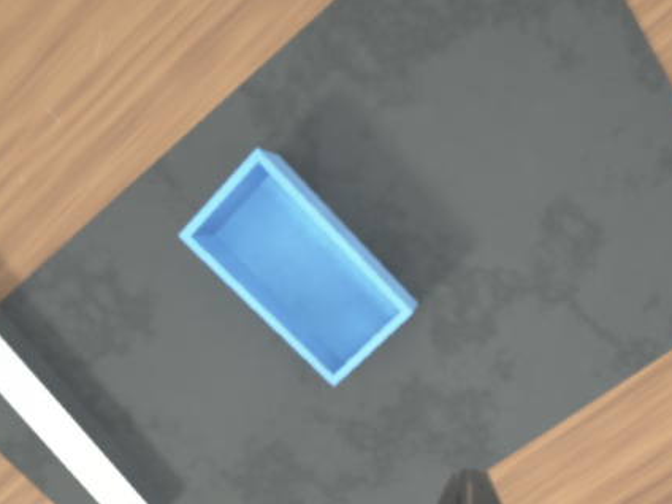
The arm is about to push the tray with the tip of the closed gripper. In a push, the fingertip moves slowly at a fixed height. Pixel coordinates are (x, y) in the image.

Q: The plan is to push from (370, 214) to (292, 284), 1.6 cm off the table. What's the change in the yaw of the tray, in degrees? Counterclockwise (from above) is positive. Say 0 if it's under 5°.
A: 0
